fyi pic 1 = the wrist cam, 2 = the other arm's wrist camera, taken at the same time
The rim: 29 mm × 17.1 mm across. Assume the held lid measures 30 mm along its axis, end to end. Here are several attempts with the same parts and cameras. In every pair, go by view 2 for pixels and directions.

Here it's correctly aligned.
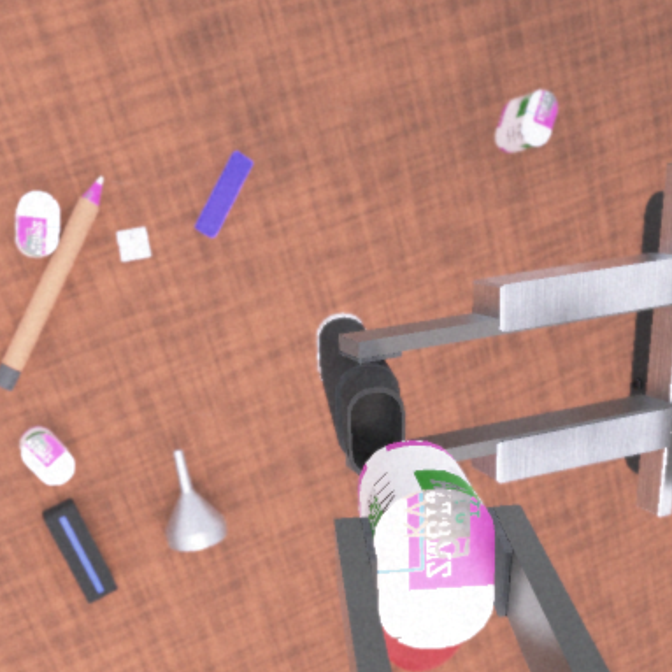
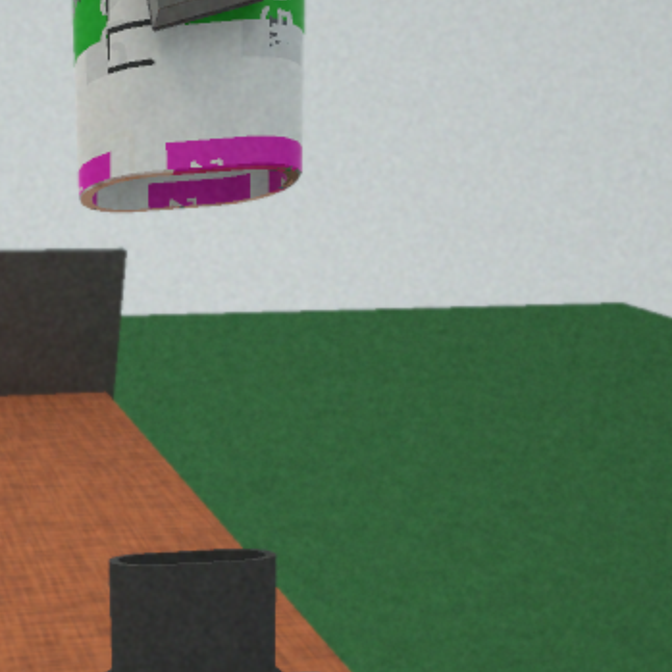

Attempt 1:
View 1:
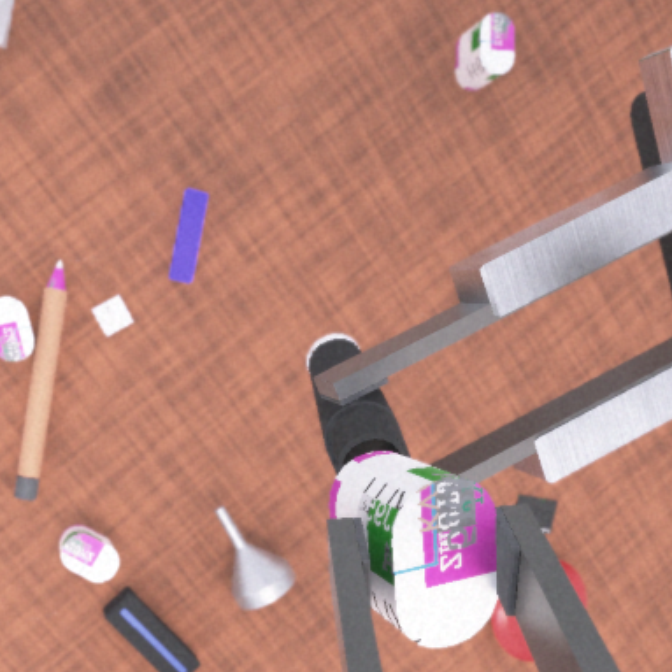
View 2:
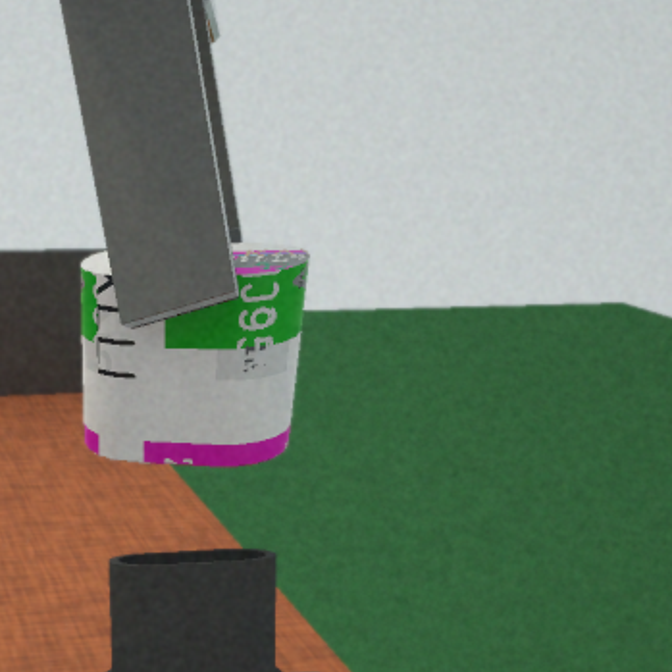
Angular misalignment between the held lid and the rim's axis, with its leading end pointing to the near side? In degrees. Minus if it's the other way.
-21

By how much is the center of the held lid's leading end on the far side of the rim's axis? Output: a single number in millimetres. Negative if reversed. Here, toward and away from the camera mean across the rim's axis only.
3.7

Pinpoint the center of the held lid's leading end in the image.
(184, 439)

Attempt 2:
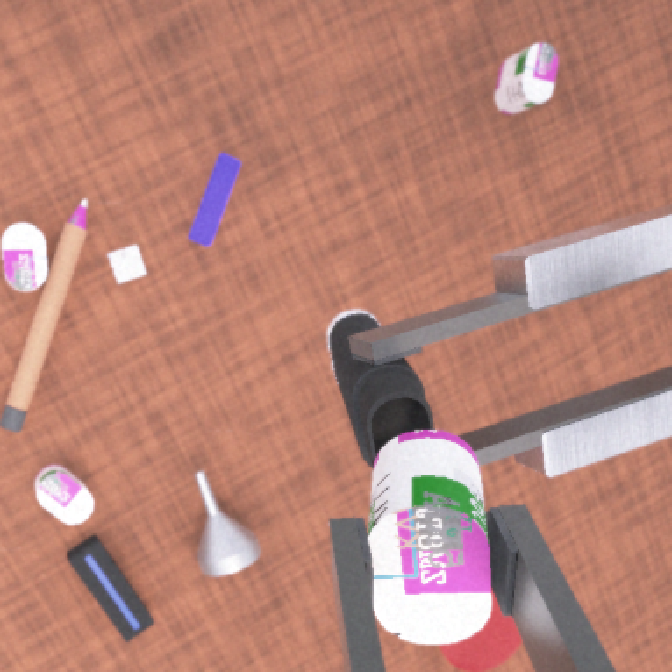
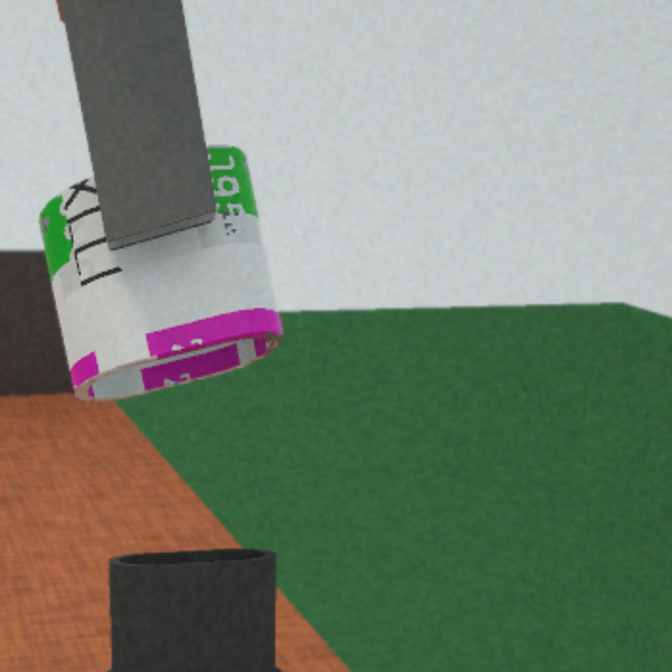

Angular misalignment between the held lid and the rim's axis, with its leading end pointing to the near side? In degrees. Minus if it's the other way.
10

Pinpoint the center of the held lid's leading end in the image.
(176, 370)

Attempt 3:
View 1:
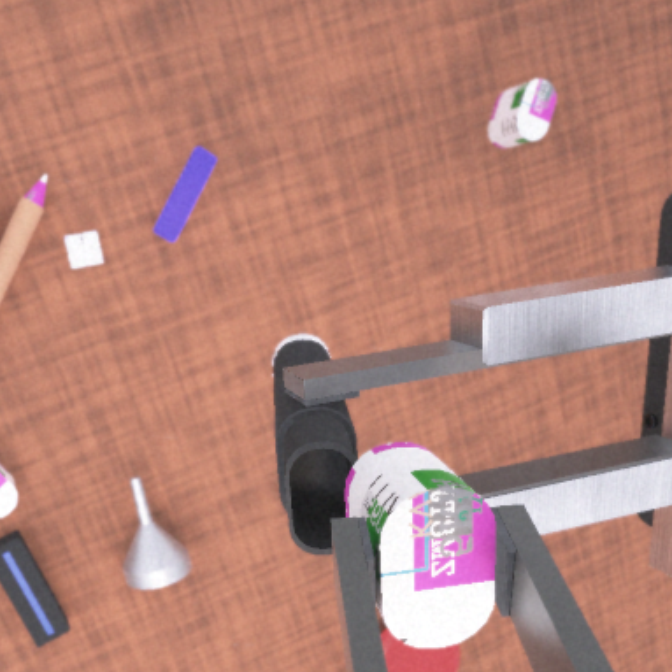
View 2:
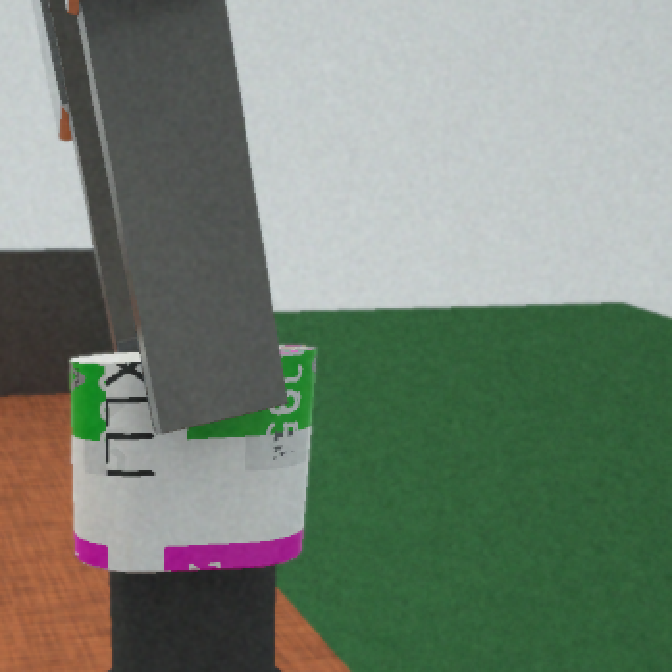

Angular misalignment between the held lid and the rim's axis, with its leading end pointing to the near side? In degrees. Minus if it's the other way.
-8

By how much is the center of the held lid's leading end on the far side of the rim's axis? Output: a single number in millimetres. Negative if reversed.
-16.5

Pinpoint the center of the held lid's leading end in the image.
(185, 550)

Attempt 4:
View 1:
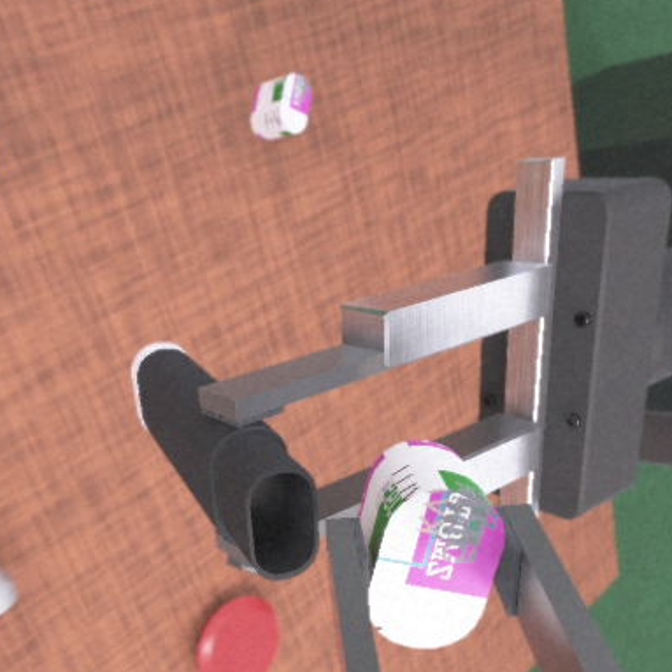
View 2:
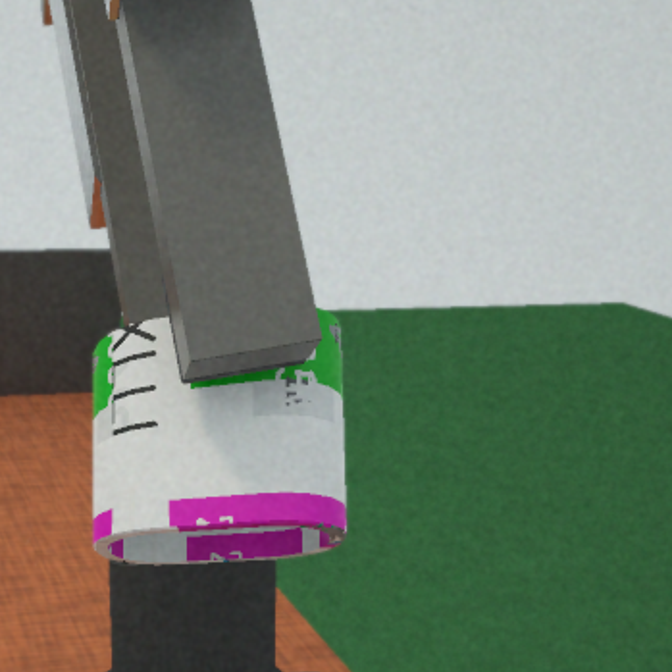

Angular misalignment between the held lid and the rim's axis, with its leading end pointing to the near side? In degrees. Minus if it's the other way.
20

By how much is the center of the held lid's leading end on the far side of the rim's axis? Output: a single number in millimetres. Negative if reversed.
-28.8

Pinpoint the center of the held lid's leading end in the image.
(215, 545)
